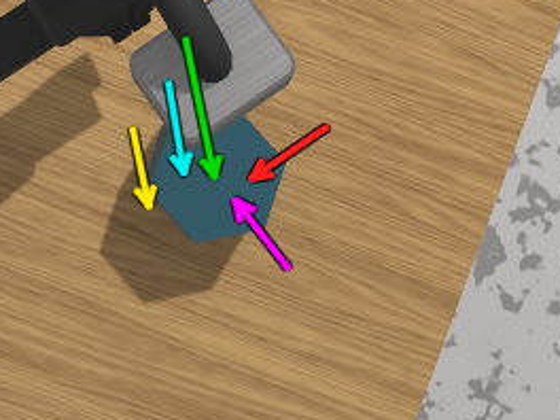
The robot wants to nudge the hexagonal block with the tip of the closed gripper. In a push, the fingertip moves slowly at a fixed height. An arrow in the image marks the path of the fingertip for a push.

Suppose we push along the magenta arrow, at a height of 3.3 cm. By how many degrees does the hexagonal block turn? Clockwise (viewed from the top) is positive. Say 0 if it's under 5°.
0
